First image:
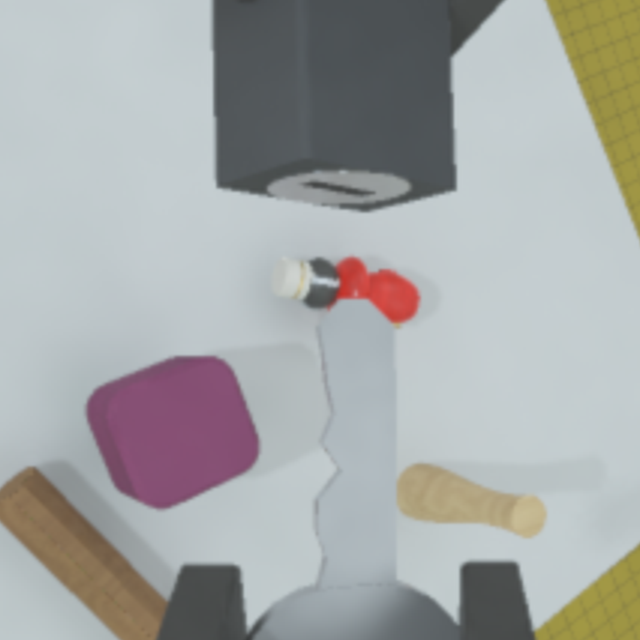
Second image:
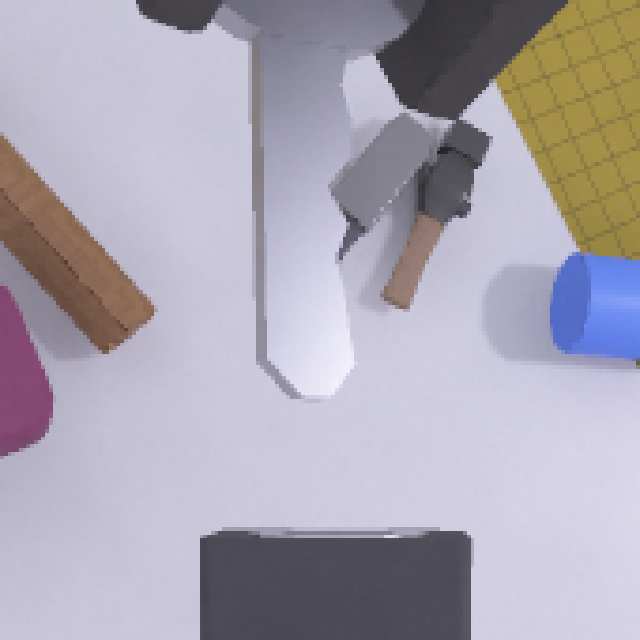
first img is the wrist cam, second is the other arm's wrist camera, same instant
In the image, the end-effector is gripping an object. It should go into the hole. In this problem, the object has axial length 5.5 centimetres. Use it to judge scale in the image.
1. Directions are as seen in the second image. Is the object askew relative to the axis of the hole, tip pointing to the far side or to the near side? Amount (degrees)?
Near side, 4°
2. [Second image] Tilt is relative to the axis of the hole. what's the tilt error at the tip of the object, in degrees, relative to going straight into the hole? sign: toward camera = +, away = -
+4°
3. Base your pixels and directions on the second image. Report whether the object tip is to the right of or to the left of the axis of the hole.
Left
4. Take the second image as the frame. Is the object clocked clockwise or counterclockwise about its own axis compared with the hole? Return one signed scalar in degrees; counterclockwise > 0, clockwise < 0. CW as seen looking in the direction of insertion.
30
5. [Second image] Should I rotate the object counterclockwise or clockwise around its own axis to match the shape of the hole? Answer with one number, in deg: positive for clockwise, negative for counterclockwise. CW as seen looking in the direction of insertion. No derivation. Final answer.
30
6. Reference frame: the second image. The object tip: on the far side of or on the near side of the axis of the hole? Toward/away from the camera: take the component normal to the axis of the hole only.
Far side
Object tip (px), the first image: (352, 299)
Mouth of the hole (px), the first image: (339, 188)
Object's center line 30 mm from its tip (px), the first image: (353, 581)
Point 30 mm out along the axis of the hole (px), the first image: (348, 476)
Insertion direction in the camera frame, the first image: [-0.04, -1.00, 0.08]
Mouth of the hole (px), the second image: (339, 533)
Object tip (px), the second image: (310, 398)
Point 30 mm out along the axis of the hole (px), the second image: (340, 175)
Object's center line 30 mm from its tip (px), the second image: (302, 51)
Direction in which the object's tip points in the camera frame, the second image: [0.03, 1.00, -0.04]
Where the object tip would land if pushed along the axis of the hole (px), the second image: (310, 533)
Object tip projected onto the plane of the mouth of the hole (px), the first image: (349, 194)
